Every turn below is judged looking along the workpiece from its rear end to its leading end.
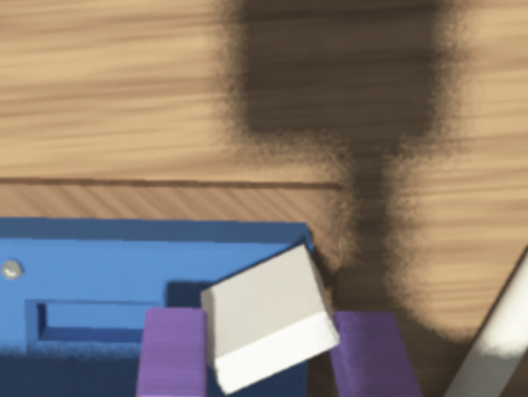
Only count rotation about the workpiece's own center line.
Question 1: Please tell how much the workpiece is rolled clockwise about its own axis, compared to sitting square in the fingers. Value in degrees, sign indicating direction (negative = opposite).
-27.8
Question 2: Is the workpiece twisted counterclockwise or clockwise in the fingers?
Counterclockwise
